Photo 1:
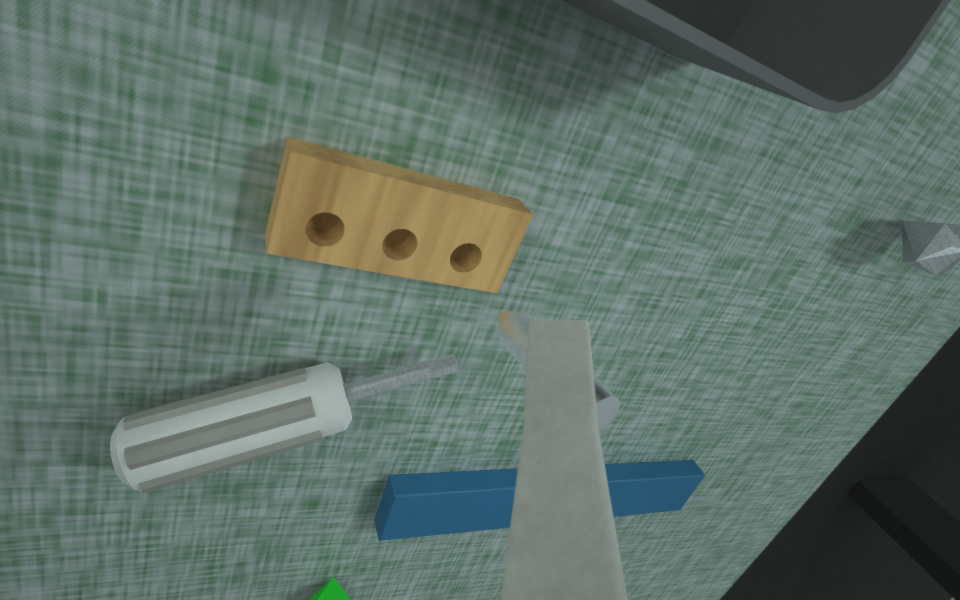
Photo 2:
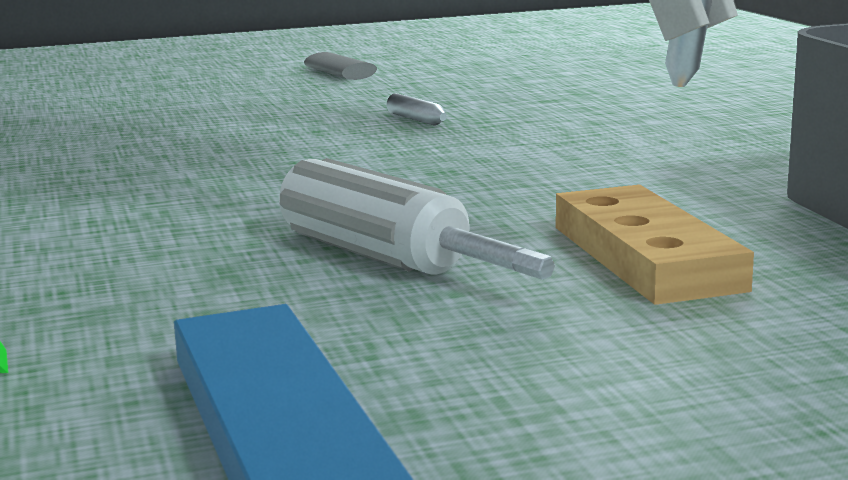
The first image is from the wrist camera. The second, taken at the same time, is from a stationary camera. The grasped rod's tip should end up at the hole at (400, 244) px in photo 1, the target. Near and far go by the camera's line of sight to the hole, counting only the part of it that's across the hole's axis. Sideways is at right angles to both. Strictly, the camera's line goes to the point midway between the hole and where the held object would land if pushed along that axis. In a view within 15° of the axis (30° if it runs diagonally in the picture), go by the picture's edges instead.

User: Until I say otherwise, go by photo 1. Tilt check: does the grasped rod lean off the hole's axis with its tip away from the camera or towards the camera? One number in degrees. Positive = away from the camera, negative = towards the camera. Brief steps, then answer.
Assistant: Tip at (503, 317)
30 mm back along its center line: (579, 393)
If it were straight, that would be at (557, 400)
The difference has a component of 6.9 px away from the camera
At about 3.1 px/mm, that's 6.9 / 3.1 = 2.2 mm
Its rear end leans asin(2.2 / 30) = 4° that way, so its tip points towards the camera
Answer: -4

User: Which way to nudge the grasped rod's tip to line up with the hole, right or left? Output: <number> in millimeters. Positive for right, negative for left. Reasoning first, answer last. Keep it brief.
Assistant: Tip at (503, 317), hole at (400, 244)
Gap along the axis ≈ 43.2 mm
Pushed straight in, it lands at (452, 236)
Its miss has a component of 49.8 px right
Scale that way ≈ 3.37 px/mm
Offset = 49.8 / 3.37 = 14.8 mm
Answer: -14.8
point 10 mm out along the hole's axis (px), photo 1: (407, 261)
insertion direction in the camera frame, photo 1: [-0.33, -0.55, 0.77]
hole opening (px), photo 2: (631, 220)
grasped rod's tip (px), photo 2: (678, 84)
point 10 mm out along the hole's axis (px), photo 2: (632, 188)
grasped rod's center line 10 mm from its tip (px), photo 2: (685, 50)
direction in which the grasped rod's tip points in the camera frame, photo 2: [-0.08, 0.89, 0.44]
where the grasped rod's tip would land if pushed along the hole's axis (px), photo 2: (673, 232)
